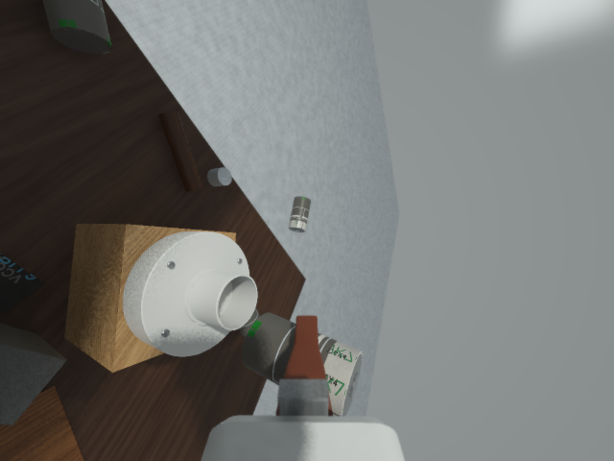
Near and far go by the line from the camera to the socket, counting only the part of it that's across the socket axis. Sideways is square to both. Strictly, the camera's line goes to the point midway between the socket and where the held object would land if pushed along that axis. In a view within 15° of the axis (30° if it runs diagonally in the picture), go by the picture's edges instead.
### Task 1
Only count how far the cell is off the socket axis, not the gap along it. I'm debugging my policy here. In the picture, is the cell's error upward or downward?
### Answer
Downward
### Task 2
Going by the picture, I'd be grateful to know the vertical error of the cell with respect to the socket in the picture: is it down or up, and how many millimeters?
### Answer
Down, 17.7 mm
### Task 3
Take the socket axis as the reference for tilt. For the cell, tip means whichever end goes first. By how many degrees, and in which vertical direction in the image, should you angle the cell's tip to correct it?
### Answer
7° down
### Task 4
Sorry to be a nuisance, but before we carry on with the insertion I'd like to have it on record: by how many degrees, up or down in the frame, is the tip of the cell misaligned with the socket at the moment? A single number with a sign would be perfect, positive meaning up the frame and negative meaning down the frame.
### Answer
+7°
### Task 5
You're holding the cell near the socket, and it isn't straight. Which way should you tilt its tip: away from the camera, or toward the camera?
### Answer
away
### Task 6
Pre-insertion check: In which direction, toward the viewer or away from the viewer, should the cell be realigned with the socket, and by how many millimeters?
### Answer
Toward the viewer, 10.3 mm
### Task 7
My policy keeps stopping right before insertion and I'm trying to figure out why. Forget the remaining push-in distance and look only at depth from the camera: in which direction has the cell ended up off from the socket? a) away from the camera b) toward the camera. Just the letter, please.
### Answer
a
